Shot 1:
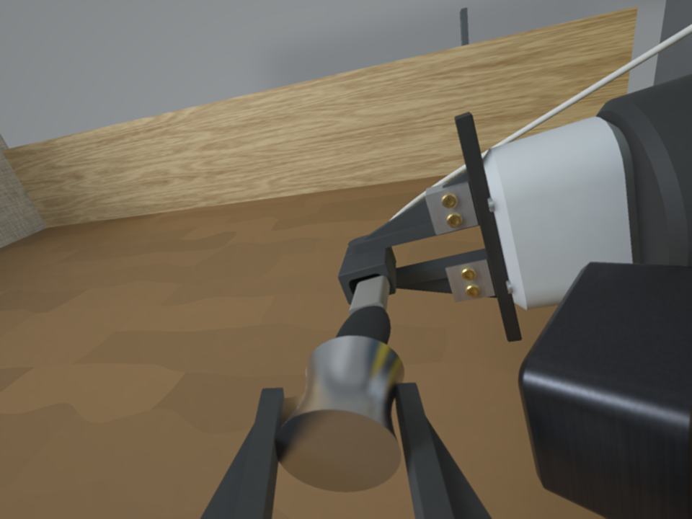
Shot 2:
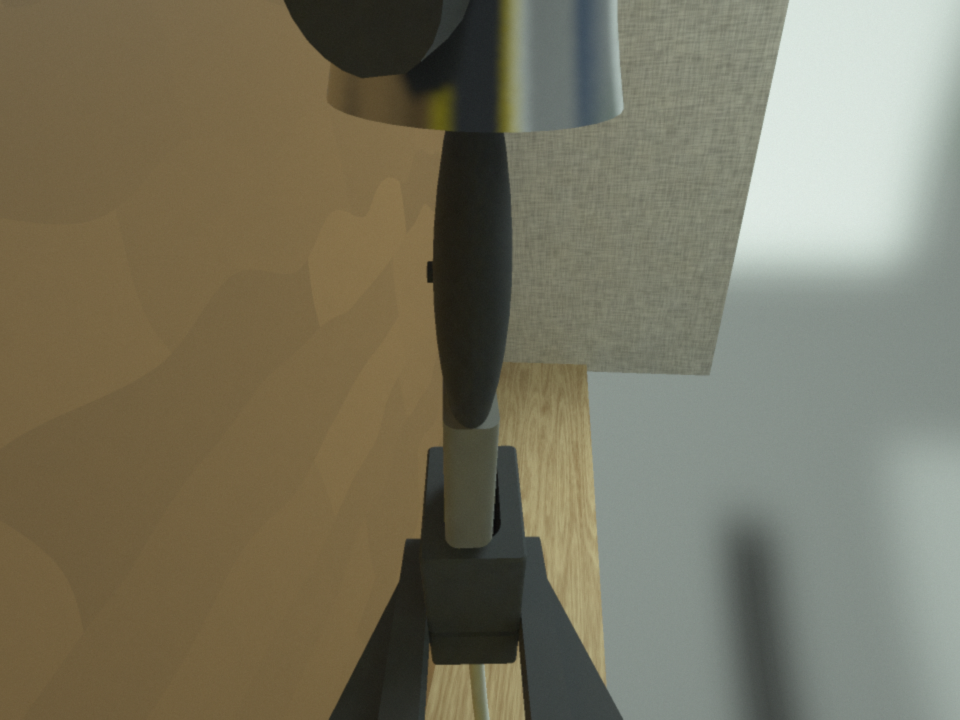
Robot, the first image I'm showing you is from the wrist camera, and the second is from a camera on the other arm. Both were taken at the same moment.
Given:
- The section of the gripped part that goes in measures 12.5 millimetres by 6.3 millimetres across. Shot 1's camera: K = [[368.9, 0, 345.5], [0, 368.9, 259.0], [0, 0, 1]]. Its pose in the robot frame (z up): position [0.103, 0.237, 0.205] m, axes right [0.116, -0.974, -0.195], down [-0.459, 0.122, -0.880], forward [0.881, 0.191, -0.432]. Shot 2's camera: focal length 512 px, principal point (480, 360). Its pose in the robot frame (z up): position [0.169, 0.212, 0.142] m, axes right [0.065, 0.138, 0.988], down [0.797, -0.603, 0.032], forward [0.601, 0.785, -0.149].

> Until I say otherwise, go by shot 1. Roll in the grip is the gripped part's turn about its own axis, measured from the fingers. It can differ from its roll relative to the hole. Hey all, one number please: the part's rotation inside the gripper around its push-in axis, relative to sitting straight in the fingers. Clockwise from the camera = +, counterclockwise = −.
-21°
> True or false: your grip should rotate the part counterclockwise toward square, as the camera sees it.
False
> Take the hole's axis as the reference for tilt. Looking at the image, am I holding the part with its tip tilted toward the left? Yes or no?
No
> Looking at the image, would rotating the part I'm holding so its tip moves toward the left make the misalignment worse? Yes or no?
No
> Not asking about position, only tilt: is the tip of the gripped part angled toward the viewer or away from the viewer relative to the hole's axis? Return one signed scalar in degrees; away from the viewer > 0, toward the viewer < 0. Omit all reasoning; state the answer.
0
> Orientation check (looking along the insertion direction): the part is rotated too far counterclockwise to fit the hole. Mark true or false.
True
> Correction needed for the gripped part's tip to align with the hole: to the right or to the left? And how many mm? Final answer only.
2.8 mm left
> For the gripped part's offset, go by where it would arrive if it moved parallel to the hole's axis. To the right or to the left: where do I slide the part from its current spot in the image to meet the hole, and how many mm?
To the left, 2.8 mm
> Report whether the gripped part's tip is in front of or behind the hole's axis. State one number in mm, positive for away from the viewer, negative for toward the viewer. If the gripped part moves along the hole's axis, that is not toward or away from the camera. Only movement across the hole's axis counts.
-0.5
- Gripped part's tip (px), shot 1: (373, 285)
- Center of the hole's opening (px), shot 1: (366, 284)
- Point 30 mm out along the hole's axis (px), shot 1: (359, 327)
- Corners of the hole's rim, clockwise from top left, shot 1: (346, 280), (380, 271), (386, 288), (353, 297)
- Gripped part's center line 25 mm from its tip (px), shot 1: (366, 318)
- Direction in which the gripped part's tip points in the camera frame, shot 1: [0.17, -0.38, 0.91]
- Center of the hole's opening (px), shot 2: (472, 496)
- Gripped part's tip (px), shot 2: (467, 510)
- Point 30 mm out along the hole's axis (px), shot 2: (470, 323)
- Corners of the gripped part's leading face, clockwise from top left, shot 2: (445, 478), (485, 477), (491, 547), (446, 548)
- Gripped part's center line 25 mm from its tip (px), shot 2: (469, 367)
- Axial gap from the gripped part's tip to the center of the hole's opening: 0.4 mm
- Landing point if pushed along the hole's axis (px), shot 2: (467, 512)
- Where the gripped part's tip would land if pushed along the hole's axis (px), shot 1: (373, 284)
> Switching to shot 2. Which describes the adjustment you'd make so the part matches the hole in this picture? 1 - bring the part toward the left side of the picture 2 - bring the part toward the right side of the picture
2
